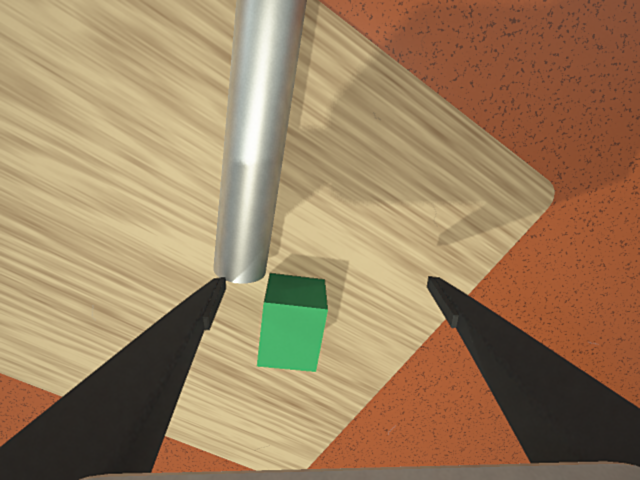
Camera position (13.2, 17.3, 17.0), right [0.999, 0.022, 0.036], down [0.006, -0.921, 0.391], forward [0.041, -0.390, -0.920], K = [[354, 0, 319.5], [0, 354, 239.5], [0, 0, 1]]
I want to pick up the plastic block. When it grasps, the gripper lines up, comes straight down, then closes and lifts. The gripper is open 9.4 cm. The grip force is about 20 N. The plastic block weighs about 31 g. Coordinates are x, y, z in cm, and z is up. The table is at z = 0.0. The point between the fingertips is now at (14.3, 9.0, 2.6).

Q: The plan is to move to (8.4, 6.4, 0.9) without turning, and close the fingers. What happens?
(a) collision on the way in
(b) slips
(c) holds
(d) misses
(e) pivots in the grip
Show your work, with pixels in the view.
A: Open fingertips: (124, 310) and (302, 308)
Their height above the table: 0.9 cm
Way in: a finger hits the plastic block at (306, 336).
Answer: a
